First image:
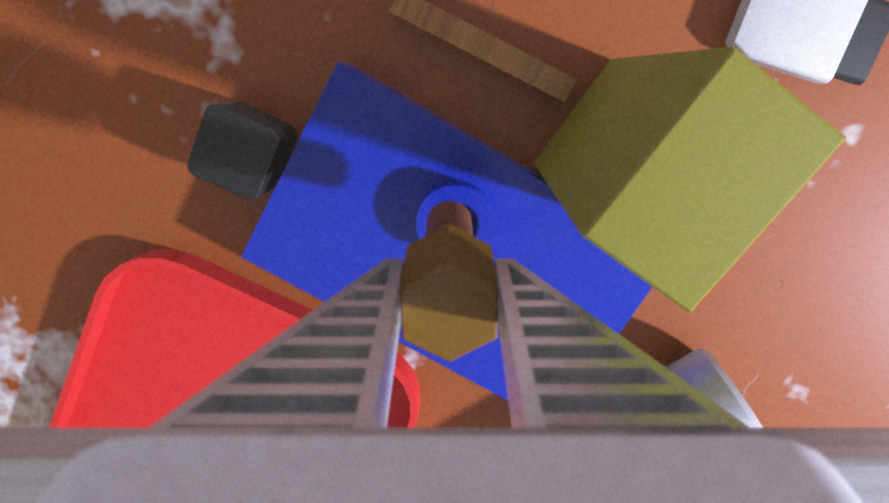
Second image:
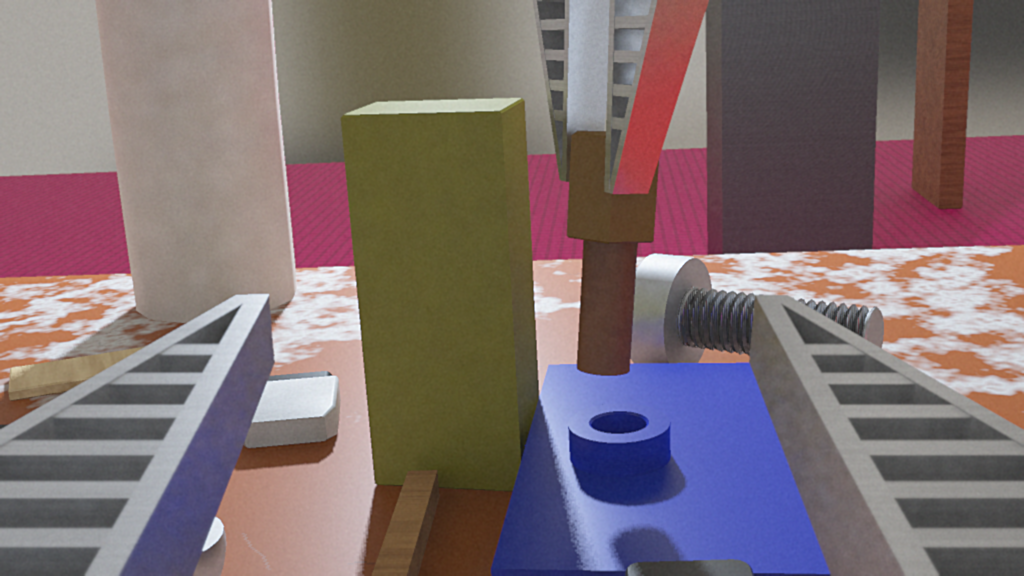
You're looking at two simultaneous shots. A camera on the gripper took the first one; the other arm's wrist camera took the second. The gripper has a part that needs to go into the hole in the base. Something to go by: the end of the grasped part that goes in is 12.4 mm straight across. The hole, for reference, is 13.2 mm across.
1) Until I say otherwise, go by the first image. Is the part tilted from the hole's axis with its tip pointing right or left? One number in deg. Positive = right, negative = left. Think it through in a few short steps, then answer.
Tip at (449, 221)
50 mm back along its center line: (449, 306)
If it were straight, that would be at (439, 278)
The difference has a component of 9.6 px right
At about 4.94 px/mm, that's 9.6 / 4.94 = 1.9 mm
Its back end leans asin(1.9 / 50) = 2° that way, so its tip points left
So: -2

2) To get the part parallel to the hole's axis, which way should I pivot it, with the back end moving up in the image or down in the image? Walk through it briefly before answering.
Tip at (449, 221)
50 mm back along its center line: (449, 306)
If it were straight, that would be at (439, 278)
The difference has a component of 27.9 px down in the image
At about 4.66 px/mm, that's 27.9 / 4.66 = 6.0 mm
Its back end leans asin(6.0 / 50) = 7° that way, so its tip points up in the image
So: Up

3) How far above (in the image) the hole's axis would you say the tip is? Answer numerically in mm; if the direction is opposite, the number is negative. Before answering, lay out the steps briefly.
Tip at (449, 221), hole at (455, 225)
Gap along the axis ≈ 14.6 mm
Pushed straight in, it lands at (451, 210)
Its miss has a component of 14.2 px up in the image
Scale that way ≈ 3.25 px/mm
Offset = 14.2 / 3.25 = 4.4 mm
So: +4.4
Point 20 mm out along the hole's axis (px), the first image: (453, 242)
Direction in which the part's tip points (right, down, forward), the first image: [0.00, -0.39, 0.92]
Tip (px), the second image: (603, 369)
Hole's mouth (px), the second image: (618, 422)
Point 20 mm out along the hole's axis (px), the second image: (616, 342)
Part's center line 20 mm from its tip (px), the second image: (608, 283)
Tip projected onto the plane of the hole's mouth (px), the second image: (605, 427)

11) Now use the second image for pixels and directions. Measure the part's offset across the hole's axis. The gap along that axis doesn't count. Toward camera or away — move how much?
3.2 mm away from the camera.

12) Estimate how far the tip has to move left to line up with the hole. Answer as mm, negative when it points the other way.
-3.3

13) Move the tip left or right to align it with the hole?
Right
